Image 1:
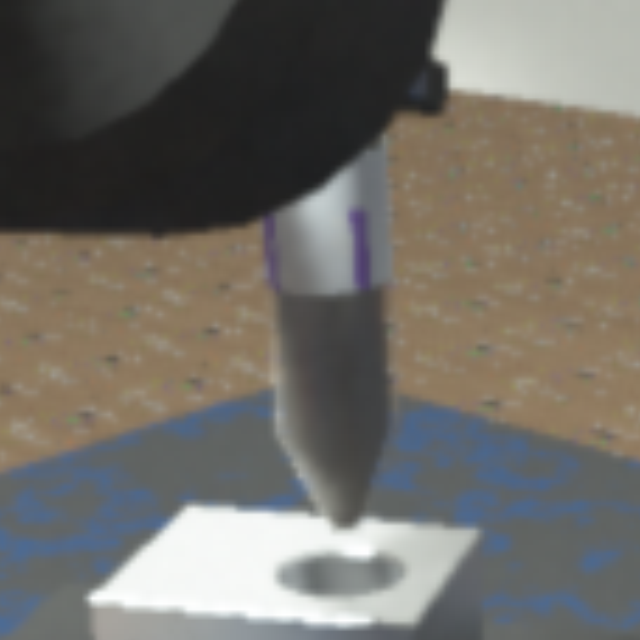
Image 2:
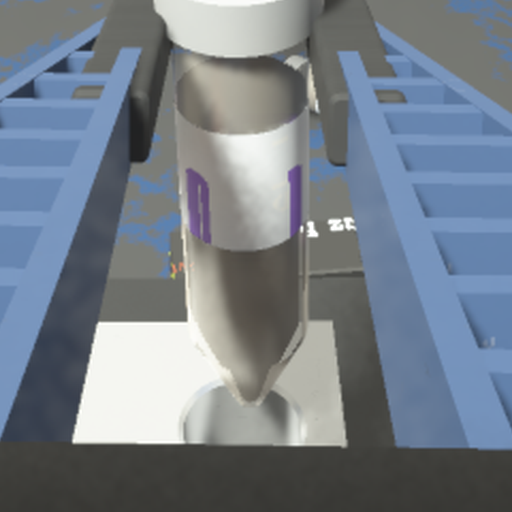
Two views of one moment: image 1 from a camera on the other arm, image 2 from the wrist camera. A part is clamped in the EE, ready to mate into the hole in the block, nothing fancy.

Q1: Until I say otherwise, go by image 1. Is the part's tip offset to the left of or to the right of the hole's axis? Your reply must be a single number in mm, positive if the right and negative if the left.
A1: 1.1
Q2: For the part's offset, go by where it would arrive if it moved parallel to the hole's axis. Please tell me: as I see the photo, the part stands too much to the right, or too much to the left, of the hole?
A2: Too much to the right
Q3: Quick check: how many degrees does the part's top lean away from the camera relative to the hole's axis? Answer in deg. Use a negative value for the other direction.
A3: 0
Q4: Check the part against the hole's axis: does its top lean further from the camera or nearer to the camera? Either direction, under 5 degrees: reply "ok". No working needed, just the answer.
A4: ok
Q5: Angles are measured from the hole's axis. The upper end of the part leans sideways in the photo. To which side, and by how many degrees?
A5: Left, 2°
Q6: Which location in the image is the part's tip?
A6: (346, 529)
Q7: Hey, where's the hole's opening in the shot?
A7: (339, 572)
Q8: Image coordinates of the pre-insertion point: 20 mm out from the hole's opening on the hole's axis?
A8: (335, 437)
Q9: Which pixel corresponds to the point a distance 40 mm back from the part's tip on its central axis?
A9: (327, 251)
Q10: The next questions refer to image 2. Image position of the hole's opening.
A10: (242, 426)
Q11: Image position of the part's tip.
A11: (250, 395)
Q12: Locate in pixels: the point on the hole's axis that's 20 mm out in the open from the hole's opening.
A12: (243, 328)
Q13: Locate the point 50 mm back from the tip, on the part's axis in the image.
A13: (242, 121)
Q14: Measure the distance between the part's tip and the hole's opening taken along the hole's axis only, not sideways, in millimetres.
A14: 6.4 mm
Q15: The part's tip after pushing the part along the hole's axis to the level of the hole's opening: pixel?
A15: (249, 425)
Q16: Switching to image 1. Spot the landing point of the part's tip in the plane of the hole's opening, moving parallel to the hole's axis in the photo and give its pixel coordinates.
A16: (347, 572)
